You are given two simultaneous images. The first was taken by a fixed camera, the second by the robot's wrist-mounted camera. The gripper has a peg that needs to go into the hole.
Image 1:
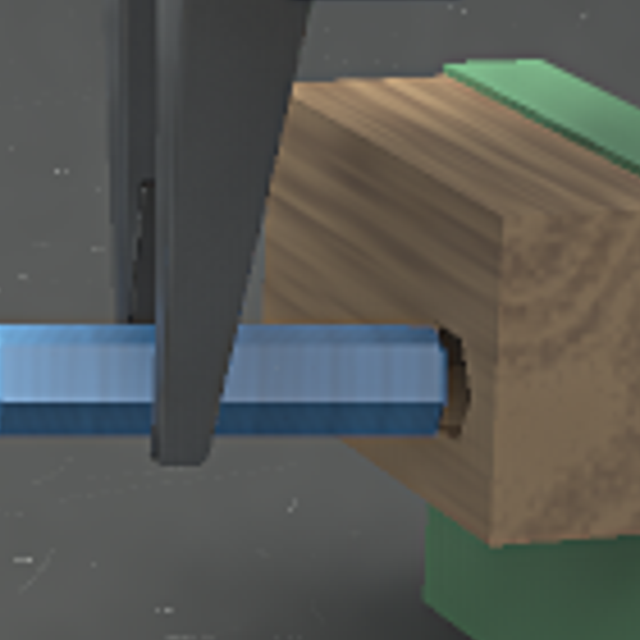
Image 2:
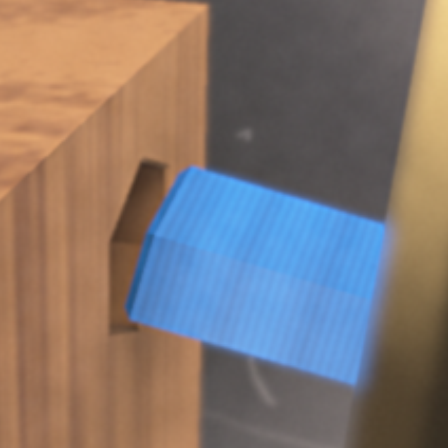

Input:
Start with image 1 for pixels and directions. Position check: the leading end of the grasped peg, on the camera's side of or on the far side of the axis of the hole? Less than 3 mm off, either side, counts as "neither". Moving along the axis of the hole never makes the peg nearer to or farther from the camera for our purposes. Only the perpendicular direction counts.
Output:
neither
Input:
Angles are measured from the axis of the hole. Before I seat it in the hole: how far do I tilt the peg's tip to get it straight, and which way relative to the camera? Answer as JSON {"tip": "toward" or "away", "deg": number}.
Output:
{"tip": "away", "deg": 12}
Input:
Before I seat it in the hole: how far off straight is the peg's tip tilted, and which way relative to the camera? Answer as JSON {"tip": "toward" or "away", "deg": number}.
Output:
{"tip": "toward", "deg": 12}
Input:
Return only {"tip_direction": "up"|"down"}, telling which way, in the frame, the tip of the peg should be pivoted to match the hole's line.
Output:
{"tip_direction": "up"}
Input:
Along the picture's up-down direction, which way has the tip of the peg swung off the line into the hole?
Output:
Downward
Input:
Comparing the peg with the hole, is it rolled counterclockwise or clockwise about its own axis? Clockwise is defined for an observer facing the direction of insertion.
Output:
clockwise
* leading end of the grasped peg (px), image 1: [438, 381]
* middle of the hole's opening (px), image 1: [447, 383]
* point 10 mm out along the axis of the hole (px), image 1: [361, 389]
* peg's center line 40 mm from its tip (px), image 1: [71, 380]
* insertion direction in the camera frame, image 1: [0.93, -0.01, 0.37]
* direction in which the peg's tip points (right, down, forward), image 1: [0.99, 0.03, 0.16]
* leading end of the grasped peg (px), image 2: [158, 242]
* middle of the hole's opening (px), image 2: [141, 245]
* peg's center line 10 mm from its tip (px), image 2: [297, 284]
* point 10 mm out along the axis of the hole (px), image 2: [284, 258]
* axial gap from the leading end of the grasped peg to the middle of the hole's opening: 1 mm
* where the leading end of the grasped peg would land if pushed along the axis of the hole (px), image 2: [139, 241]
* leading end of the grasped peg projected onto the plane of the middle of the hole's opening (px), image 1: [449, 380]
